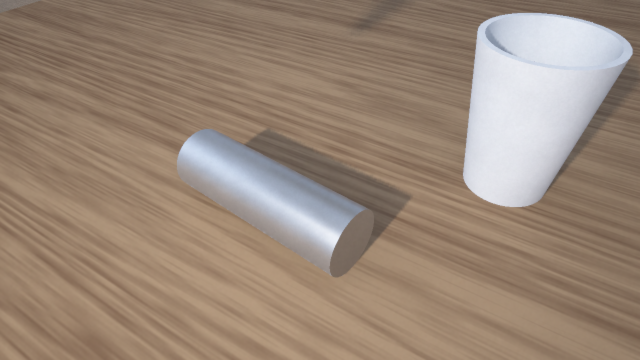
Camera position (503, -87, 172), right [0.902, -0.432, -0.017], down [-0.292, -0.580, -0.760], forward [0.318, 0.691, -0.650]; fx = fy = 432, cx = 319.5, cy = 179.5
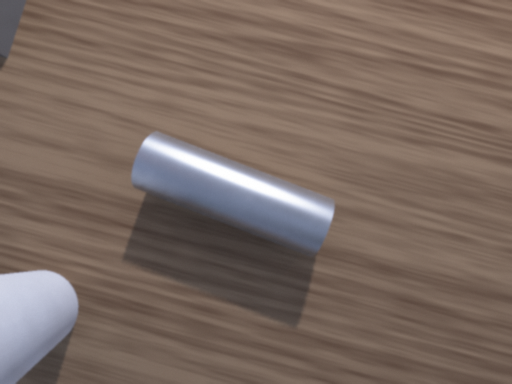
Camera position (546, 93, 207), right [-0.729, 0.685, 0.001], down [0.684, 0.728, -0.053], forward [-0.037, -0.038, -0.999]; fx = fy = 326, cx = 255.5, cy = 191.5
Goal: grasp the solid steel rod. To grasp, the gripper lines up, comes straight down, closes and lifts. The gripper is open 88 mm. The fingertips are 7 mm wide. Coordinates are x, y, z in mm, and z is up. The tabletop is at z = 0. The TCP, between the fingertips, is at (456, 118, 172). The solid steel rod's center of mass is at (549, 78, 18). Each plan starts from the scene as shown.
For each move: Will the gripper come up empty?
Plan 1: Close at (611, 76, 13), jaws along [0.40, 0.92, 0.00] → Yes.
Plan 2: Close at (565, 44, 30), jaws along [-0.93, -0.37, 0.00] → Yes.
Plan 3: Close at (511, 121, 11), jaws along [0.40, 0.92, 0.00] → Yes.
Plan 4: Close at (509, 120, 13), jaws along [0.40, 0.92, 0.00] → Yes.
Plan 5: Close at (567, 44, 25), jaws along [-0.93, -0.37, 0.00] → Yes.
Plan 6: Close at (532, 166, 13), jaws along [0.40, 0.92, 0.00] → Yes.
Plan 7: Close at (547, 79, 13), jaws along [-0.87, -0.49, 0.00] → No.
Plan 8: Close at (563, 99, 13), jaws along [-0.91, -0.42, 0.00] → No.
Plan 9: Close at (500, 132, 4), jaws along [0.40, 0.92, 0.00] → Yes.
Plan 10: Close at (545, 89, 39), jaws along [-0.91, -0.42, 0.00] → Yes.
